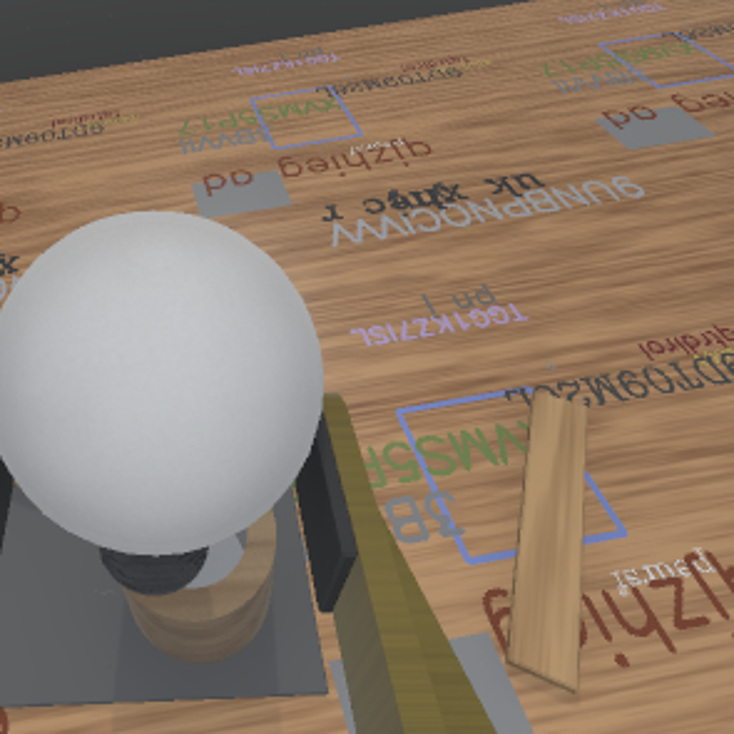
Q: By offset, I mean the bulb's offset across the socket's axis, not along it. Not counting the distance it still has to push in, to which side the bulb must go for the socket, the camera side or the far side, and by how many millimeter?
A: To the far side, 5 mm.
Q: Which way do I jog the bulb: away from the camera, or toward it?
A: away
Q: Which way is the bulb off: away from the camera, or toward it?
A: toward
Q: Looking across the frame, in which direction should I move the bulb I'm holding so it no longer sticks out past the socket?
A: To the right.
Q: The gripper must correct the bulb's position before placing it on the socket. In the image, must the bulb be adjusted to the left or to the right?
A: To the right
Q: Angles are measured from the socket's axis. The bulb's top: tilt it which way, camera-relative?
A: Toward the camera.
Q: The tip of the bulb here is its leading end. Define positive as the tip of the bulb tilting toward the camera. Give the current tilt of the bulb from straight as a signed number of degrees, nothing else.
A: 4
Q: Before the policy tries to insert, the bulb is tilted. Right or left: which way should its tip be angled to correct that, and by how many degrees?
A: Right, 6 degrees
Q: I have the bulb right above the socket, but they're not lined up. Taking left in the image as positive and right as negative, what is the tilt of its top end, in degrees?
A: -6°
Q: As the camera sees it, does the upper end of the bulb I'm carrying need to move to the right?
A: No
